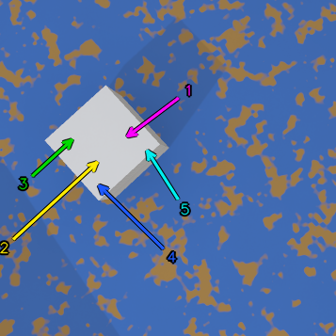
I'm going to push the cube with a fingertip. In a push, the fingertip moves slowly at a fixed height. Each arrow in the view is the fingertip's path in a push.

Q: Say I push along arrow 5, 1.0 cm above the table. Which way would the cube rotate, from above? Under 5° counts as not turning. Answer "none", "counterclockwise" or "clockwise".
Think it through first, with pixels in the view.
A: The push goes from [177, 198] to [147, 151].
In the view, it goes mostly up.
The center of mass is at [110, 144].
The push's line passes right of the center of mass.
Pushing up, right of the center of mass, turns it counterclockwise.
Answer: counterclockwise
